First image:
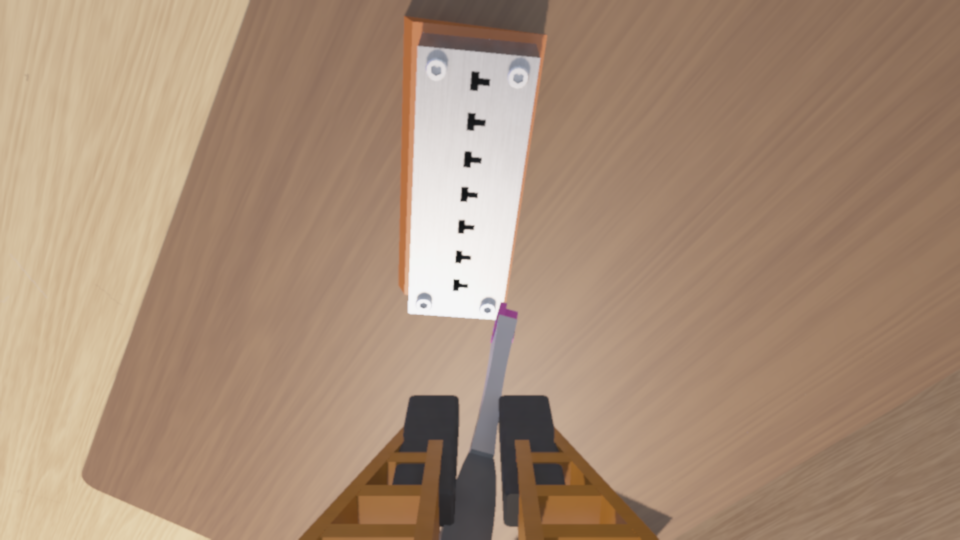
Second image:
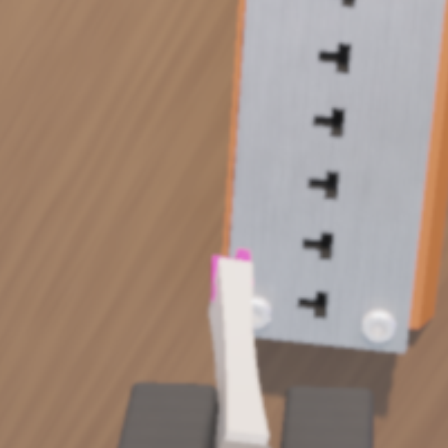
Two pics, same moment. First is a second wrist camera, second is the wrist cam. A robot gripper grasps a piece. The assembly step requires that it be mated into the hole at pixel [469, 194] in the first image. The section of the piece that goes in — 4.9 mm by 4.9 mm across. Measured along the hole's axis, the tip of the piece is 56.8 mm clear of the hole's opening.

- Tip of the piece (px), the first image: (507, 311)
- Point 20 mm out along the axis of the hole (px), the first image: (468, 227)
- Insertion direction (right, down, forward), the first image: [0.00, -0.58, 0.81]
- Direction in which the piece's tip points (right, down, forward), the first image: [0.16, -0.57, 0.81]
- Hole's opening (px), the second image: (328, 122)
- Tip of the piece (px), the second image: (229, 262)
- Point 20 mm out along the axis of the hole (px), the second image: (320, 166)
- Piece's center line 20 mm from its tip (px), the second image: (233, 338)
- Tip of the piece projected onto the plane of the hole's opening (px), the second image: (271, 114)
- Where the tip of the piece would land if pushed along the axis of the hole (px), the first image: (501, 198)
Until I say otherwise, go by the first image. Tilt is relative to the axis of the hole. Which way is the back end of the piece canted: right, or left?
It's canted left.
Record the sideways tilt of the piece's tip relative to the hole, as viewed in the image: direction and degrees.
Right, 9°
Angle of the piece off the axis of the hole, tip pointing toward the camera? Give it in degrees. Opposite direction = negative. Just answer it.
-1
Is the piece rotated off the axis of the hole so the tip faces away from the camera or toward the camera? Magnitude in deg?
1° away
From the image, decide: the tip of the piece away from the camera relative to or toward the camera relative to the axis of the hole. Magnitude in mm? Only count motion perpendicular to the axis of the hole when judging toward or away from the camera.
1.6 mm away
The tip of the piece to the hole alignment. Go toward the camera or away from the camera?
Toward
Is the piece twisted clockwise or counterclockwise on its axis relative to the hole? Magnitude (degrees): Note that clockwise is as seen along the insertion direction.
7° clockwise
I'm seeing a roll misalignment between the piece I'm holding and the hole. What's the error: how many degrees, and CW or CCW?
7° CW
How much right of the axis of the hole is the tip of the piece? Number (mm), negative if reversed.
+10.1
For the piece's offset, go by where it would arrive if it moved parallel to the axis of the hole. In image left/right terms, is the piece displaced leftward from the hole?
No
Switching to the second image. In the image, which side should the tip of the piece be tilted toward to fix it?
Right
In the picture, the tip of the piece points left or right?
left
